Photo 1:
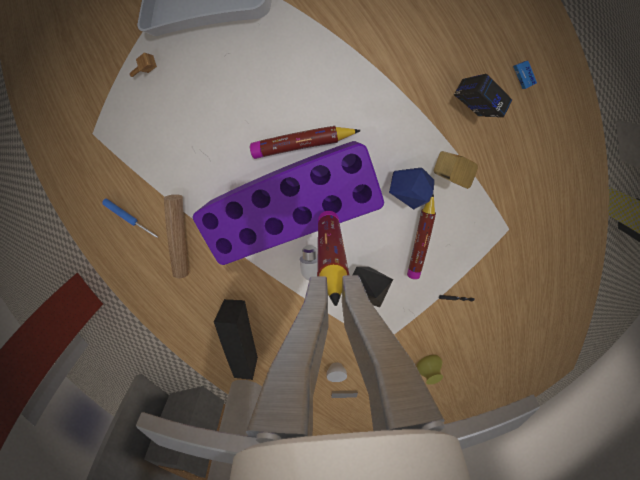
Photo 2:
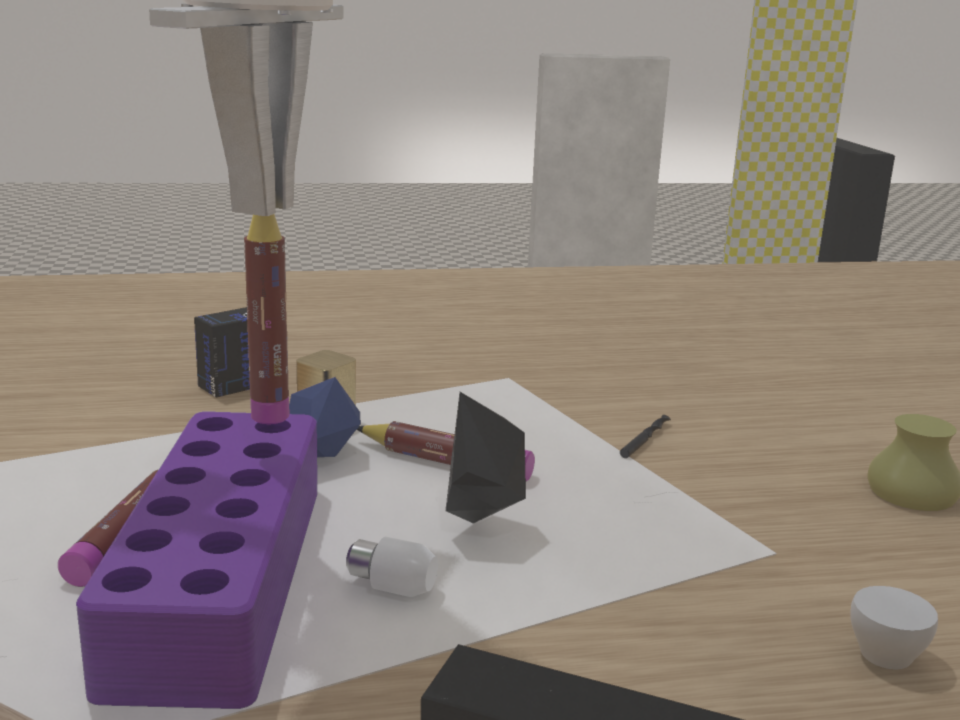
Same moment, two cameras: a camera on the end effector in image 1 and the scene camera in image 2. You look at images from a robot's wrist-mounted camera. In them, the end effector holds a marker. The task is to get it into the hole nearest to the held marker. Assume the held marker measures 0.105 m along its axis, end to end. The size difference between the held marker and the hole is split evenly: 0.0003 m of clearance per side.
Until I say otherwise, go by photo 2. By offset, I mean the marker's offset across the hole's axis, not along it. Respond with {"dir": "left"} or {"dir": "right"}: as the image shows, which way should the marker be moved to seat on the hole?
{"dir": "left"}
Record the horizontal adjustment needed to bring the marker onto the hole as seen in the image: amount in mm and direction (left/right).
4.1 mm left
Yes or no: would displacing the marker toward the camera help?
No
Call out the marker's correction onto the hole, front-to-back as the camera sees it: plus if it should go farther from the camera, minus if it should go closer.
+7.0 mm
